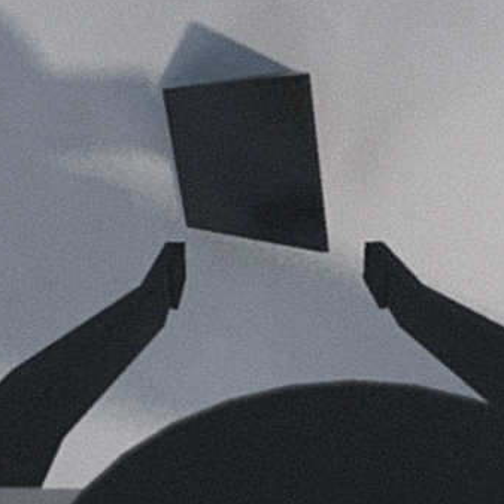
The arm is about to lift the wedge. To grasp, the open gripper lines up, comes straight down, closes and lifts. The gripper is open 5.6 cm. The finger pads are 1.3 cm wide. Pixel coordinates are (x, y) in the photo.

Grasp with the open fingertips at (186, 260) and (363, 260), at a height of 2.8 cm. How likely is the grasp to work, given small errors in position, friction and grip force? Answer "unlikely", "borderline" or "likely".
unlikely
